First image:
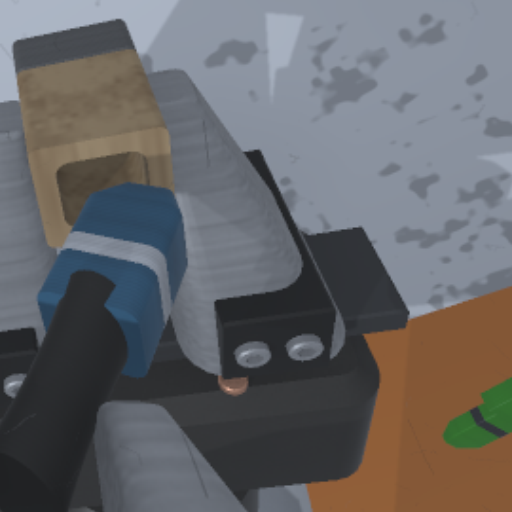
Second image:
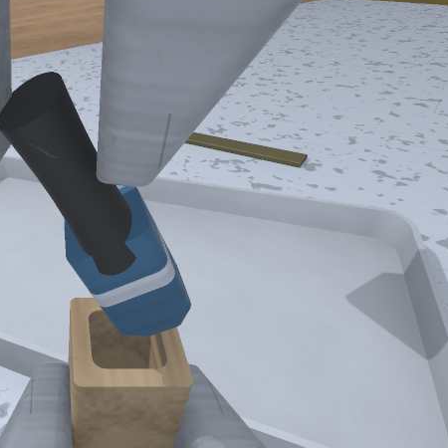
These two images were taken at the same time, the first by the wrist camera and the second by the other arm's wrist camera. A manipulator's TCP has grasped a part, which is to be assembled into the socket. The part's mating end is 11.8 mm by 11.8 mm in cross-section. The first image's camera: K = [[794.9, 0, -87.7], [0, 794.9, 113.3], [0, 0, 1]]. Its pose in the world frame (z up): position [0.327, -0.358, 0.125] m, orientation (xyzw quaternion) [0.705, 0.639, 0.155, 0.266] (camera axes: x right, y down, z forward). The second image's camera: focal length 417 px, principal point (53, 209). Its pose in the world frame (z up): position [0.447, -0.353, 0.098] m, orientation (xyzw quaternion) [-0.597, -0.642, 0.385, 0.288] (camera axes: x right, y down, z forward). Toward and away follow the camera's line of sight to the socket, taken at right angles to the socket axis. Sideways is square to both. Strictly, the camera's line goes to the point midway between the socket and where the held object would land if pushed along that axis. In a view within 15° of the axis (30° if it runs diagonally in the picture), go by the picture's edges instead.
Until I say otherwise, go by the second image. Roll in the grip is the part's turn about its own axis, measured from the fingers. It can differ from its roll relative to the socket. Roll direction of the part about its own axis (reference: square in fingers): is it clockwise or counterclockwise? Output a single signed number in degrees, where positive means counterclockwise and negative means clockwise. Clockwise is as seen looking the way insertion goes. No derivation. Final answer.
17
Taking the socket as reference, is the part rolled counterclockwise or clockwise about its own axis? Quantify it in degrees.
Counterclockwise, 1°
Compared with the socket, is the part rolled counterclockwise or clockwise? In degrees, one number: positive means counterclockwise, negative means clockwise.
1
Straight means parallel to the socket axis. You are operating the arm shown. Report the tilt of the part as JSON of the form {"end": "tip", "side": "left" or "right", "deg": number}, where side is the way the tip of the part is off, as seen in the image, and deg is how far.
{"end": "tip", "side": "right", "deg": 27}
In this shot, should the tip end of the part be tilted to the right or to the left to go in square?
It should be tilted to the left.
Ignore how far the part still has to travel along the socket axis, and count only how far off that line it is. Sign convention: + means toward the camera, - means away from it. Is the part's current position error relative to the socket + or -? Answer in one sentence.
The error is -.
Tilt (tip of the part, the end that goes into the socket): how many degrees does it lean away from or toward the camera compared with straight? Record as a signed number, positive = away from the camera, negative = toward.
10°
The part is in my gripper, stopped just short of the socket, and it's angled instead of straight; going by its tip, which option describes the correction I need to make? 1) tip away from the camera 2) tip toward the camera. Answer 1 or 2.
2
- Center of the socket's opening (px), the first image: (104, 191)
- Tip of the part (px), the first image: (149, 204)
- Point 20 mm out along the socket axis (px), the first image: (134, 305)
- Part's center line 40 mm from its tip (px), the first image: (25, 482)
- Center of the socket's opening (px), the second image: (125, 337)
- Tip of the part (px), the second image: (159, 314)
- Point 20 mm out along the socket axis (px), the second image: (139, 244)
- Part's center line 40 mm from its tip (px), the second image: (34, 109)
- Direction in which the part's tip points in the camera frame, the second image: [0.48, 0.72, 0.50]
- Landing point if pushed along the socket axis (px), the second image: (155, 334)
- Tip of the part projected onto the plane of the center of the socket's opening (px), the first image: (142, 180)
